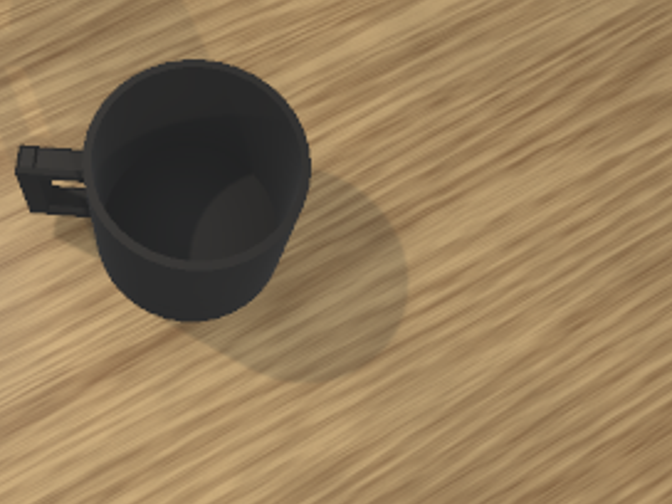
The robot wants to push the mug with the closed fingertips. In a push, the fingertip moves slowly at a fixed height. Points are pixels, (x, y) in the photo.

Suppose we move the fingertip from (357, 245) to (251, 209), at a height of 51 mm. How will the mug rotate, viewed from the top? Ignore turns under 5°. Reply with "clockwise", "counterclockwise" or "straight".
straight
